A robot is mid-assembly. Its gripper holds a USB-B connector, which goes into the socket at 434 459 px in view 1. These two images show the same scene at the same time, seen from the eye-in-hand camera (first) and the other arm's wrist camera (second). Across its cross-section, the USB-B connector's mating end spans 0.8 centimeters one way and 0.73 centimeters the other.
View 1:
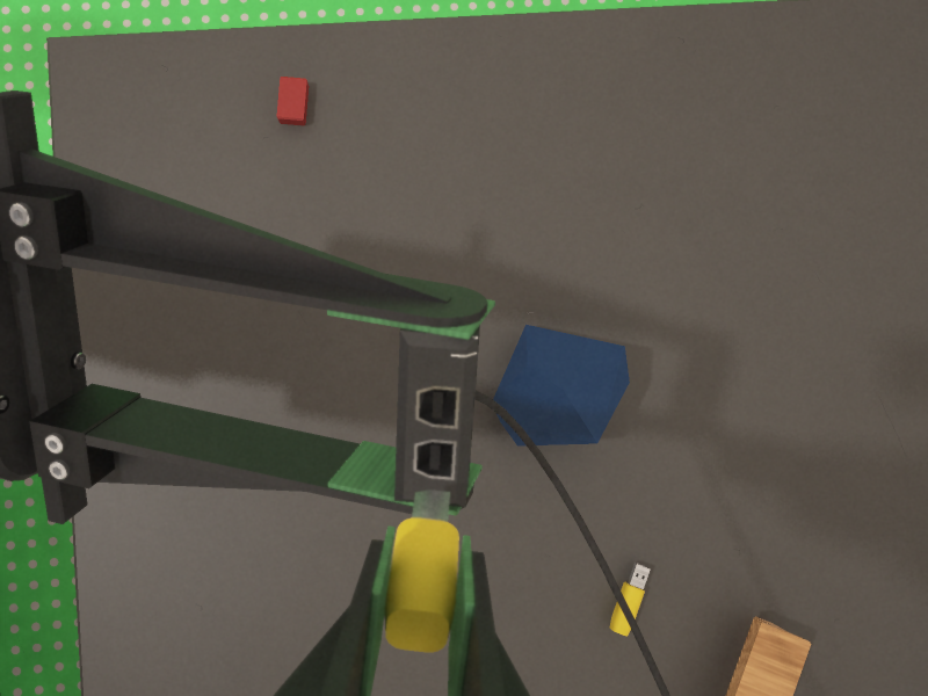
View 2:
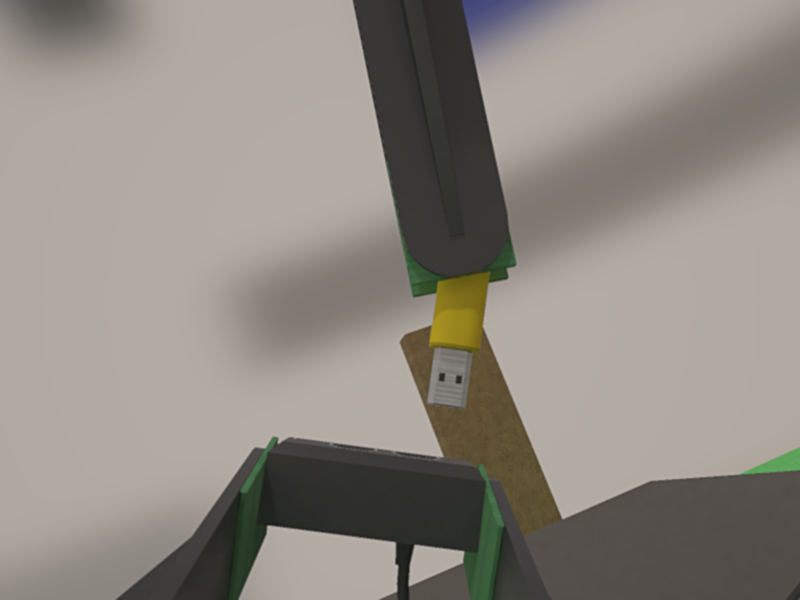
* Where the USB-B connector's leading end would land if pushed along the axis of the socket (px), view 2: (439, 458)
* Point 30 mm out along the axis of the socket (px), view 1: (419, 539)
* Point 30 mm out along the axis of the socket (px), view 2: (434, 313)
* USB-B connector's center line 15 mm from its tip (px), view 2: (455, 336)

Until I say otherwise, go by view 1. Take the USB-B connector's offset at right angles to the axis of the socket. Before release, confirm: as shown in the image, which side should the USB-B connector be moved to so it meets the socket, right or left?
Left

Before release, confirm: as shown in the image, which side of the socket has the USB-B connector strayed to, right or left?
Right
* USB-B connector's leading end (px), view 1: (431, 504)
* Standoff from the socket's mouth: 10.8 mm
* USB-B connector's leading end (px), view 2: (446, 406)

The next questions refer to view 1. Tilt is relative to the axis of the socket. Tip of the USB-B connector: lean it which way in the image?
Right

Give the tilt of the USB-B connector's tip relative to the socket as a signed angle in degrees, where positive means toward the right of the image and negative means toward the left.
-2°

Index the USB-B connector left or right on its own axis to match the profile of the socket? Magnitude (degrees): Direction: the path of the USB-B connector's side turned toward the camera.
4° left
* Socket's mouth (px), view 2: (416, 455)
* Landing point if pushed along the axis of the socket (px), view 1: (436, 477)

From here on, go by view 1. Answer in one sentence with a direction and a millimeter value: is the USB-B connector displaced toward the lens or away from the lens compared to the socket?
It is displaced 4.8 mm away from the lens.

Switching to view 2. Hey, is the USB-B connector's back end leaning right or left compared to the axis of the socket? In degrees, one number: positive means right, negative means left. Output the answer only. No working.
+1
